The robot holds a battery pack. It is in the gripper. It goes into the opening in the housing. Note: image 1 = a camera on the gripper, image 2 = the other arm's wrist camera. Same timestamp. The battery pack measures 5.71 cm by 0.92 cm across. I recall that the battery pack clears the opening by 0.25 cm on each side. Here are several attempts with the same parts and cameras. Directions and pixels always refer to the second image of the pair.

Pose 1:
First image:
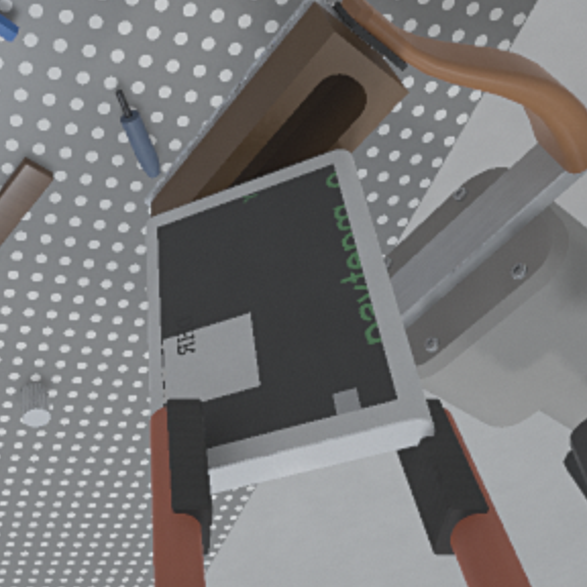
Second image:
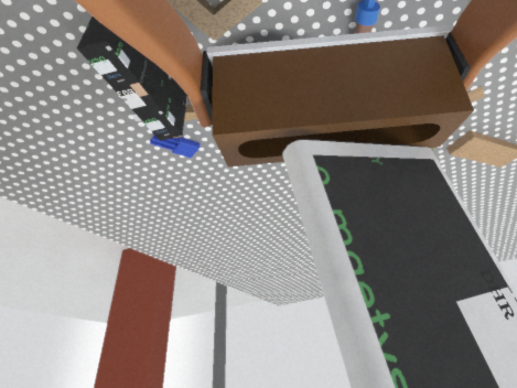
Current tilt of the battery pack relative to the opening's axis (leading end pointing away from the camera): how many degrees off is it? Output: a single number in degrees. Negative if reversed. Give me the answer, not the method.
5
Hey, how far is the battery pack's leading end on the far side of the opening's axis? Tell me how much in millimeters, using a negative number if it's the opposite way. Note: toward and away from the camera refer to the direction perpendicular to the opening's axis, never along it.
4.4
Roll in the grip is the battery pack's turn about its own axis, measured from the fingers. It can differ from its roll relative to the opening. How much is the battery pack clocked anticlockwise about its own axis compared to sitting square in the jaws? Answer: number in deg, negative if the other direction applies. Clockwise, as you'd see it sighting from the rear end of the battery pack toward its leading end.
26
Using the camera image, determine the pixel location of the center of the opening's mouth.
(338, 141)
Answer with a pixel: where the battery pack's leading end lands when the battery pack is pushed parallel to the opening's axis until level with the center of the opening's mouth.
(362, 143)

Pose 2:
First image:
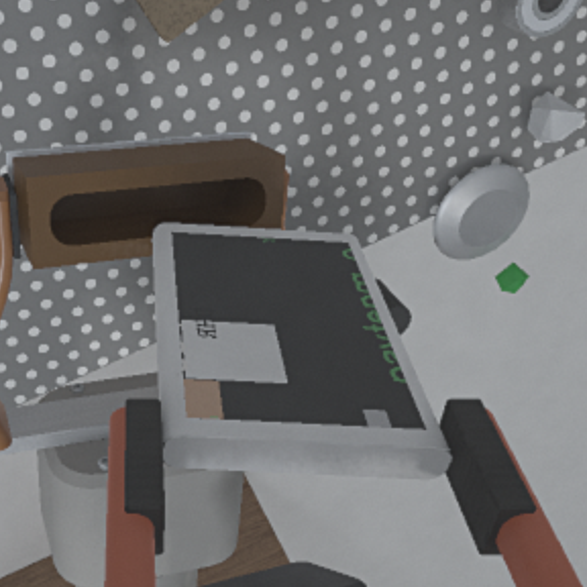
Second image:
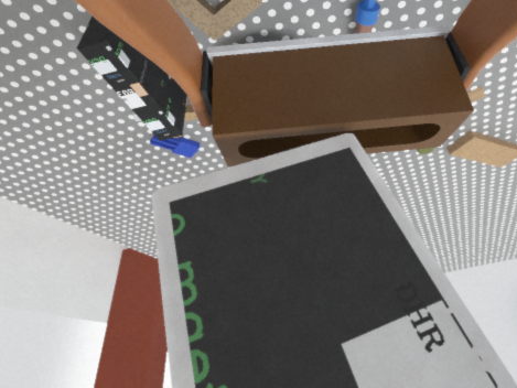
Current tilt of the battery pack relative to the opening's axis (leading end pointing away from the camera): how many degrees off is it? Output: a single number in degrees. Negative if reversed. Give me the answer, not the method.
13
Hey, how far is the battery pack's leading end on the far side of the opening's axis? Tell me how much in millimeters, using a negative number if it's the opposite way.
-10.4
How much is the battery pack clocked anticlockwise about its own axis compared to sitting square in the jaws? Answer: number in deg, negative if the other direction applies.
-4
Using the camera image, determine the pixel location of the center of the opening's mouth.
(338, 141)
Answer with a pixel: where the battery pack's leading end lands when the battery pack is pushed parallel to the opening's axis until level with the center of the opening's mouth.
(258, 136)

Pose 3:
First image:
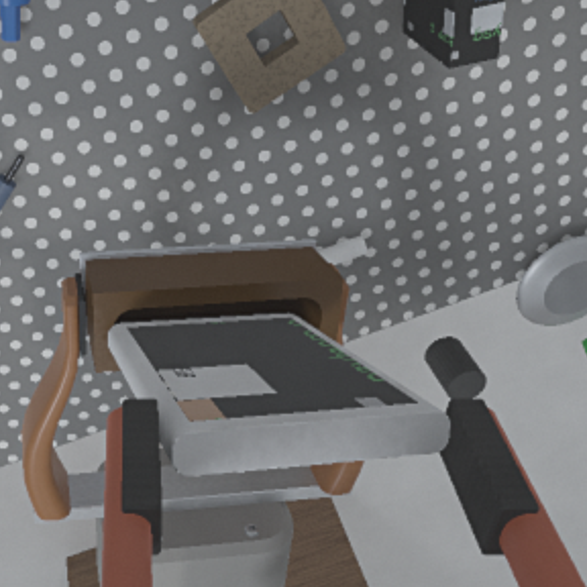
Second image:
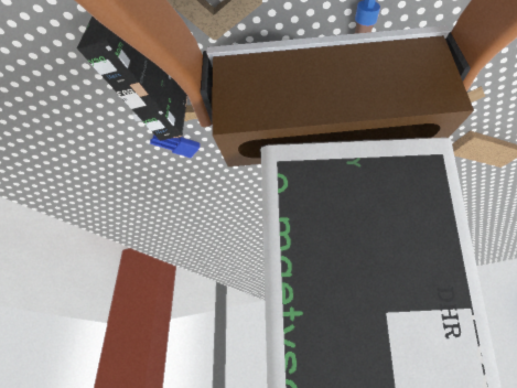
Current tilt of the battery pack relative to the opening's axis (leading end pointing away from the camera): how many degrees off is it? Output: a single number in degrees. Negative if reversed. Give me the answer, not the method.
-9
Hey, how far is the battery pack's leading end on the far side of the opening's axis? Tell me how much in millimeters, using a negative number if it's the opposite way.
-0.3
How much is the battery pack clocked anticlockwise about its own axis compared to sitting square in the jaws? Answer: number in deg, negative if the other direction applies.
1
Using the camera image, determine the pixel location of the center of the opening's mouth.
(338, 141)
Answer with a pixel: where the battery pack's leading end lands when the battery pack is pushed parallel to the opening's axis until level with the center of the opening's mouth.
(353, 138)

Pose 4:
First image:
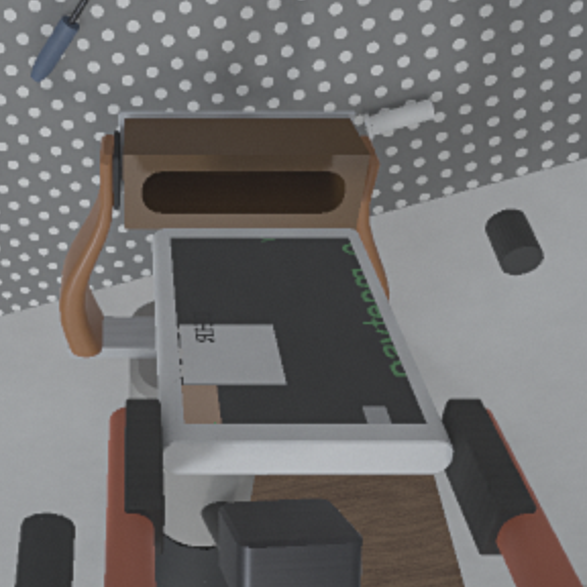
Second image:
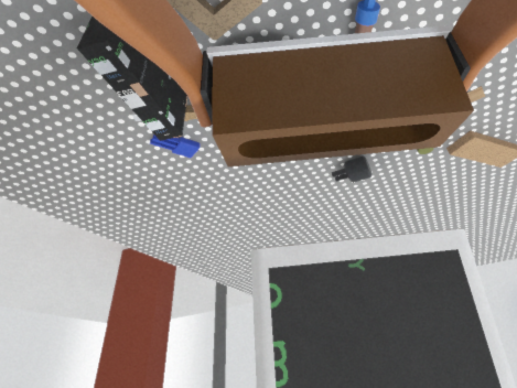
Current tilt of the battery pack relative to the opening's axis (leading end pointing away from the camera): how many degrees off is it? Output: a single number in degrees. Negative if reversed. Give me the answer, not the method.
0
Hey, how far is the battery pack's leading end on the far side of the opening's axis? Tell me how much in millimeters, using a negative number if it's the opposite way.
0.0
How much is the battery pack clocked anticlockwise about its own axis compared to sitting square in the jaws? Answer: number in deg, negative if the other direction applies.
0
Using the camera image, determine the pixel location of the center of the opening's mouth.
(338, 141)
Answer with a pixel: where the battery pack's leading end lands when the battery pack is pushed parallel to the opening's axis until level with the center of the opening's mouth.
(338, 141)

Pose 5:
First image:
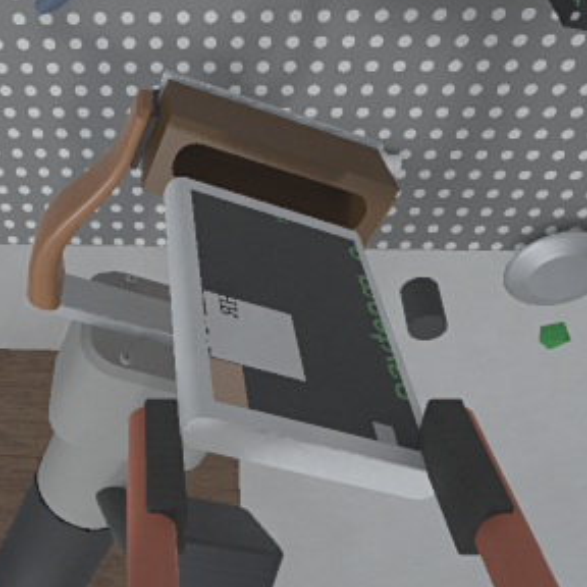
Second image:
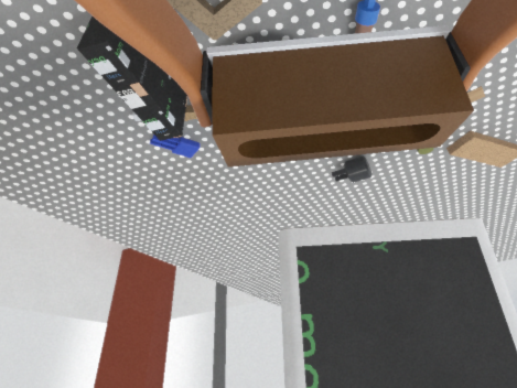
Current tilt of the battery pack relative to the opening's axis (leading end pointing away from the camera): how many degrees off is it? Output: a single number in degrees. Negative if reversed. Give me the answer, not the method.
5
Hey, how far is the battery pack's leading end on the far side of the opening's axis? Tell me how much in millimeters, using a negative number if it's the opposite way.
4.8
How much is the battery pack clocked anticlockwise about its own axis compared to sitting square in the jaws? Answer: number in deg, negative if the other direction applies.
-20
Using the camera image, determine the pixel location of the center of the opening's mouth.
(338, 141)
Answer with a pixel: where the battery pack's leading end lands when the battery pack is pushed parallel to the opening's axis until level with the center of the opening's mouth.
(360, 143)
